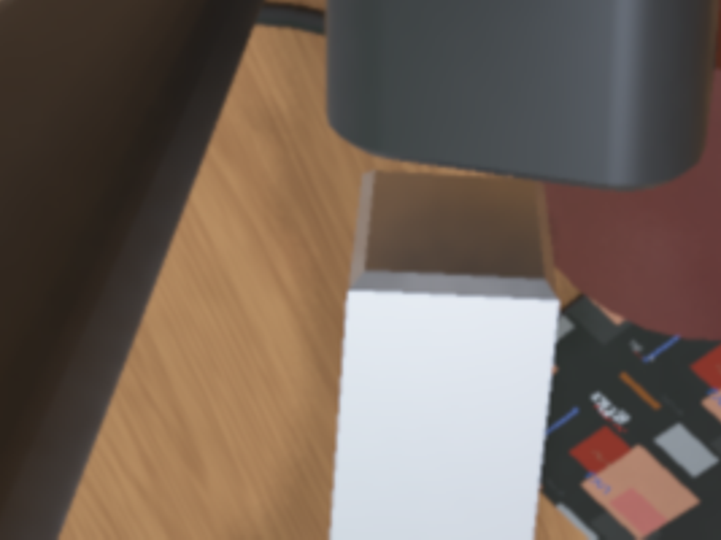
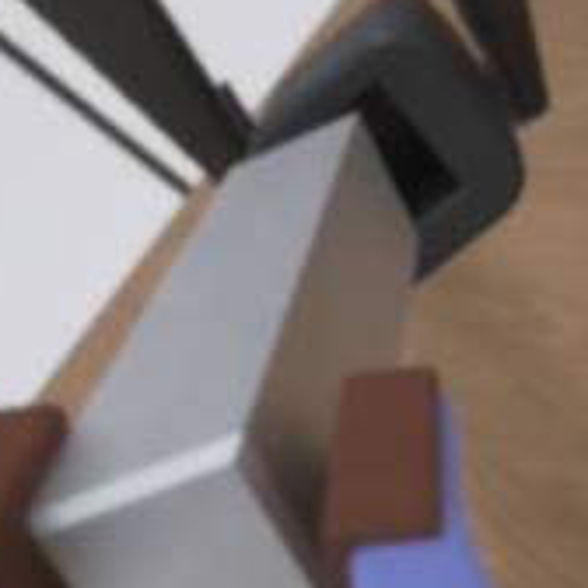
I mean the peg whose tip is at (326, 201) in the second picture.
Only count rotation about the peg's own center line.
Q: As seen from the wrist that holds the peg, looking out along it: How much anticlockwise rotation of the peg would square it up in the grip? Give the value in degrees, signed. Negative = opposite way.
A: -18
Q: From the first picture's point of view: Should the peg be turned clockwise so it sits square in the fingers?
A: no
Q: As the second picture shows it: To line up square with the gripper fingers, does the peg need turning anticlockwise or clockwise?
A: clockwise
